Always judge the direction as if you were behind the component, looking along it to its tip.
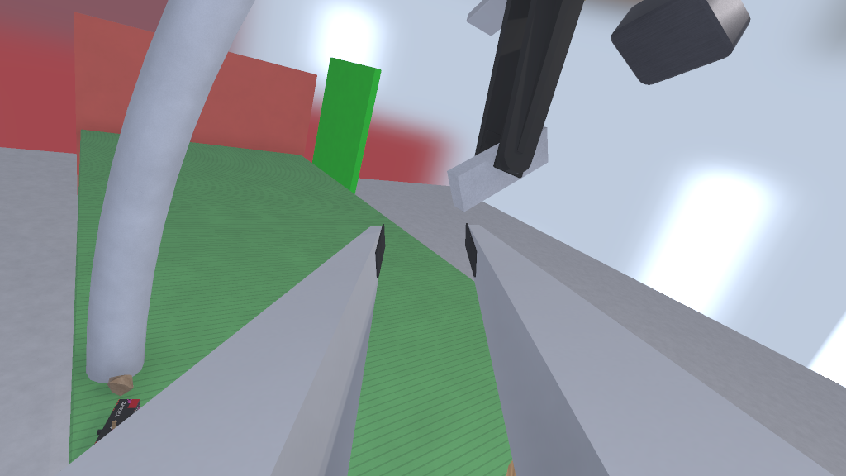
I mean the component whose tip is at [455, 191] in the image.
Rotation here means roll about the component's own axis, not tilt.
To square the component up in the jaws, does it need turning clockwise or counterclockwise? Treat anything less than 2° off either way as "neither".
Clockwise
